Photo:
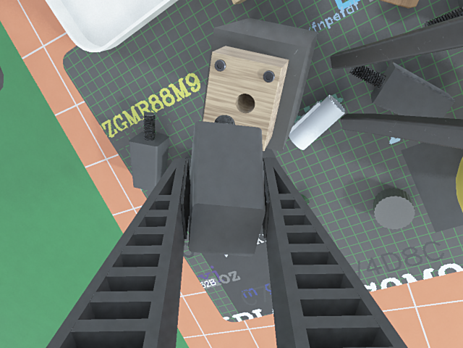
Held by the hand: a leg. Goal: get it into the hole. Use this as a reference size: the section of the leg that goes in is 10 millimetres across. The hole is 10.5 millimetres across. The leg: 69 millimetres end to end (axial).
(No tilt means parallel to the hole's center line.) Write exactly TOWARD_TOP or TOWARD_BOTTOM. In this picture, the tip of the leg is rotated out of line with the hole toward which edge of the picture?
TOWARD_TOP

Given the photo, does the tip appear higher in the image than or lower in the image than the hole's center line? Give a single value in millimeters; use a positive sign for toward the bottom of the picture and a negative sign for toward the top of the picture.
2.7

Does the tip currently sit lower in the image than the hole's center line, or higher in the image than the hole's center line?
Lower

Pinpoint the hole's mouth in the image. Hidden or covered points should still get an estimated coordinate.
(245, 103)

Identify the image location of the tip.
(224, 123)

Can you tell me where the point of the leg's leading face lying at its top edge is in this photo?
(224, 114)

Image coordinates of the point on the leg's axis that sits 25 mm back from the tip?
(224, 154)

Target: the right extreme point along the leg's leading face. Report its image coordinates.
(234, 122)

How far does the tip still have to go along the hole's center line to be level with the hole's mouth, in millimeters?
27.4 mm

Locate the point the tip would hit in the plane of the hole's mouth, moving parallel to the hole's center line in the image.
(238, 108)

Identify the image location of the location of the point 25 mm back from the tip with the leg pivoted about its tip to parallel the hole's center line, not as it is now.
(207, 141)
